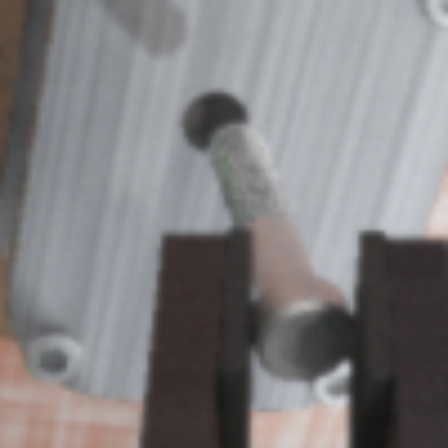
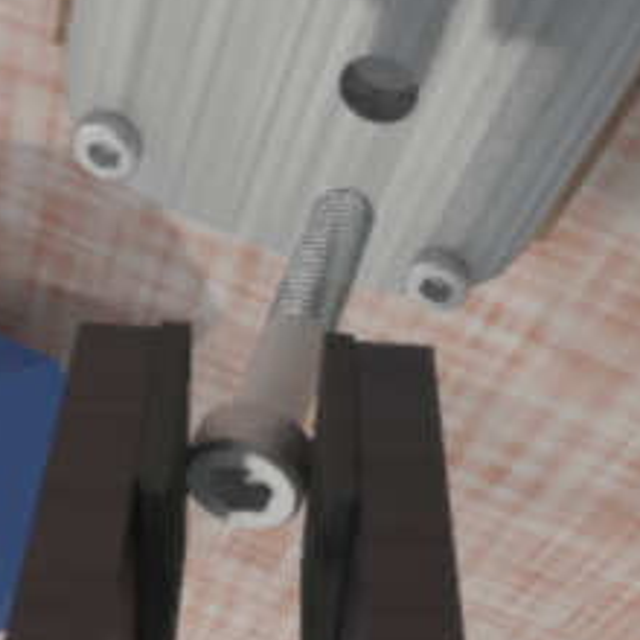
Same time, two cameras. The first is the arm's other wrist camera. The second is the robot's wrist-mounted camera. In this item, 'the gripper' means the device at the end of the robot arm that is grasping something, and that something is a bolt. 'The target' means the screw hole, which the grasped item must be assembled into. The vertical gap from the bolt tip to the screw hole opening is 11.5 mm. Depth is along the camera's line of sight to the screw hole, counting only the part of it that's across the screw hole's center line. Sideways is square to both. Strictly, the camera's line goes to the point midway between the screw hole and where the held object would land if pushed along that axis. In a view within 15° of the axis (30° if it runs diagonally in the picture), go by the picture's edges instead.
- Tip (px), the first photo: (235, 146)
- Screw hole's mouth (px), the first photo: (215, 122)
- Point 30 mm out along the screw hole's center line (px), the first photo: (282, 267)
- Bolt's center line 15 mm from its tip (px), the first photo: (269, 239)
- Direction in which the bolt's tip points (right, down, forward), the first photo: [-0.20, -0.62, 0.76]
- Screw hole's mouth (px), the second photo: (378, 90)
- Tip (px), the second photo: (344, 211)
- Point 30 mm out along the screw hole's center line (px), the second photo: (279, 369)
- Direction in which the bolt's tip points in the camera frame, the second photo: [0.24, -0.70, 0.67]
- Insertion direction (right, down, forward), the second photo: [0.25, -0.77, 0.58]
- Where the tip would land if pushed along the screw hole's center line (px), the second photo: (377, 115)
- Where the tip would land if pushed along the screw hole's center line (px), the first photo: (212, 99)
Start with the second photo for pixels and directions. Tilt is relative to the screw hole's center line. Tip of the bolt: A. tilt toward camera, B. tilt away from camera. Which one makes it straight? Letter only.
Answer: A
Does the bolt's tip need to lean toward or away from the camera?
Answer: It needs to lean toward the camera.
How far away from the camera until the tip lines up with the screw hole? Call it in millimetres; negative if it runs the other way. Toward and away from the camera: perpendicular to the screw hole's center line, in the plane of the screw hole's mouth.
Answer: -2
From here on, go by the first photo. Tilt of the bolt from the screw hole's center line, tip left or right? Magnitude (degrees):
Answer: Right, 2.8°
